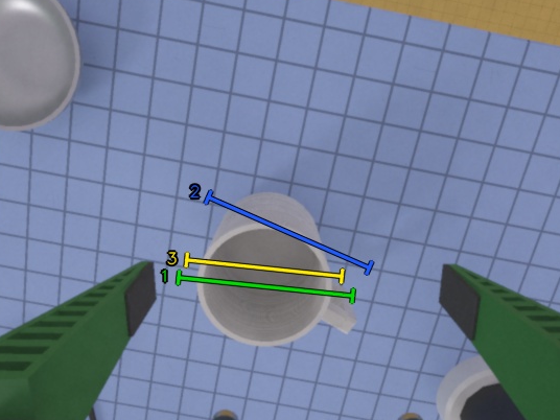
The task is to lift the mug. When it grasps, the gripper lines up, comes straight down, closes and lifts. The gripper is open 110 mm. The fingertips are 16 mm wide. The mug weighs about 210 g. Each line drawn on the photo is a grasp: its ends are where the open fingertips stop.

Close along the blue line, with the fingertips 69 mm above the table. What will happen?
It slips out as the fingers close.
